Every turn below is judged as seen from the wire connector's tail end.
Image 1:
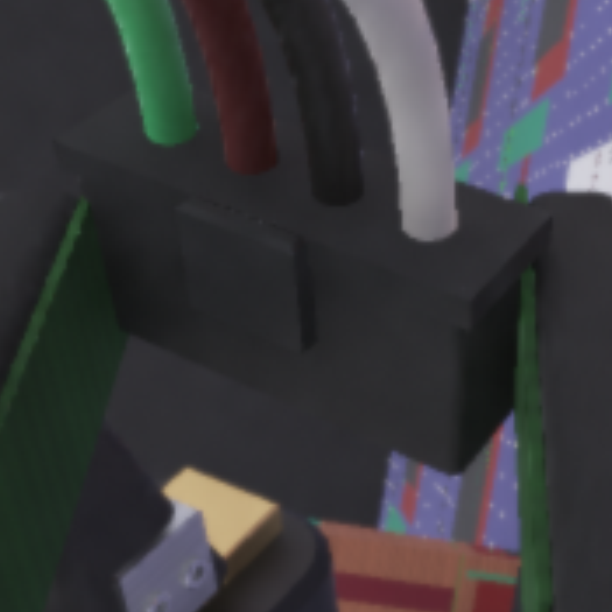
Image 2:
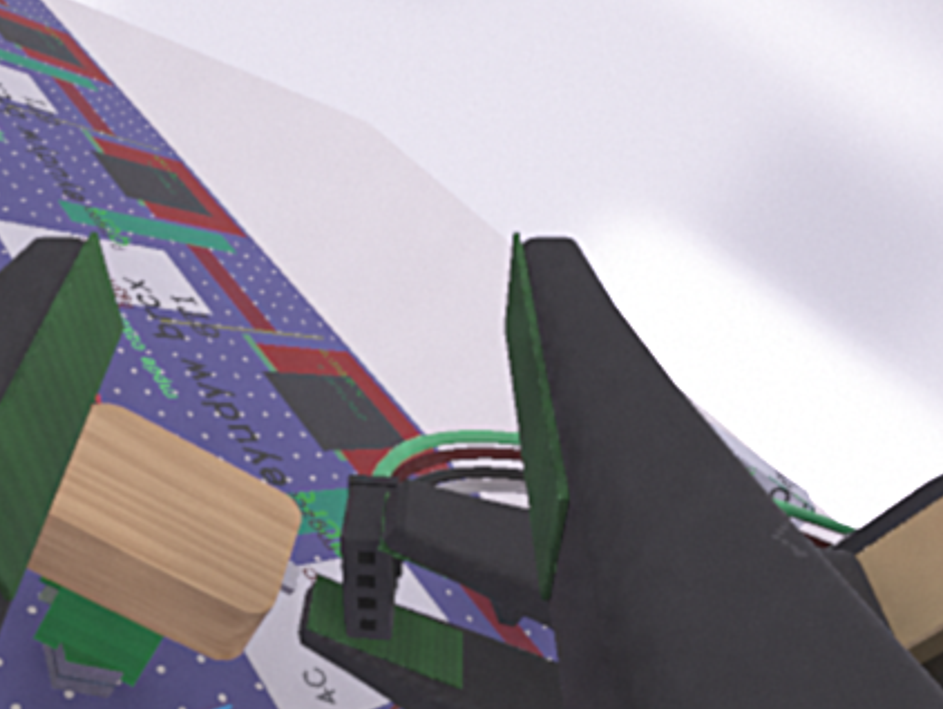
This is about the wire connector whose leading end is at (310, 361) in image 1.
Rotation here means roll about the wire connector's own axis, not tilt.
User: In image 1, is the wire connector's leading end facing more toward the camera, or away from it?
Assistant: away
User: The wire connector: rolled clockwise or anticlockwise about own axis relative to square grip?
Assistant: clockwise
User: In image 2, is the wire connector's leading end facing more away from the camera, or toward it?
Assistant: toward
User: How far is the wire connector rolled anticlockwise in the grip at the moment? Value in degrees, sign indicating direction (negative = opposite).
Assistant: -31
